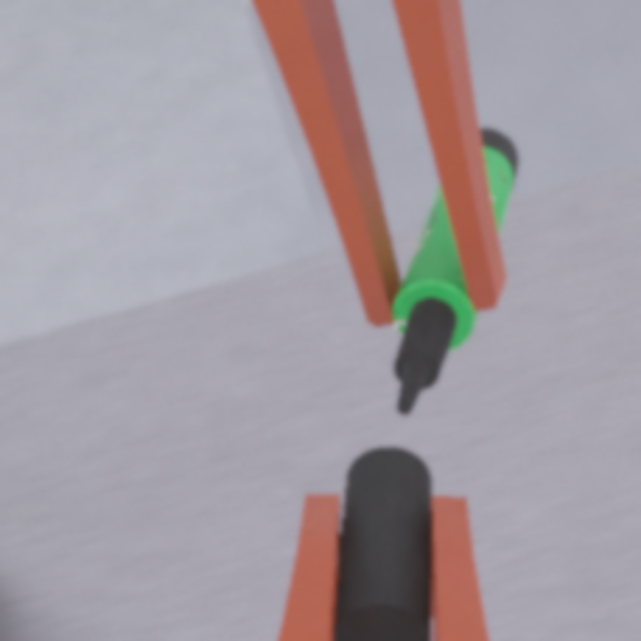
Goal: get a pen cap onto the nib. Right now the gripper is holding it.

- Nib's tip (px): (404,408)
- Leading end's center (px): (389,480)
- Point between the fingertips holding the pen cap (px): (385,522)
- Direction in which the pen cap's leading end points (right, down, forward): [0.04, -0.56, 0.83]
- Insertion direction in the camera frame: [0.19, -0.54, 0.82]
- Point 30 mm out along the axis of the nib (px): (365,528)
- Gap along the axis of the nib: 19.8 mm
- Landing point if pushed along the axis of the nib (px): (413,404)
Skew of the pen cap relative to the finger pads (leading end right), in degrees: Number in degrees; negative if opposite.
1
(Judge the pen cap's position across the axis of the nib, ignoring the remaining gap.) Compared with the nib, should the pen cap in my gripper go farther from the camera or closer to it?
It should go farther from the camera.
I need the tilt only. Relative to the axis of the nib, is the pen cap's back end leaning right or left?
Right
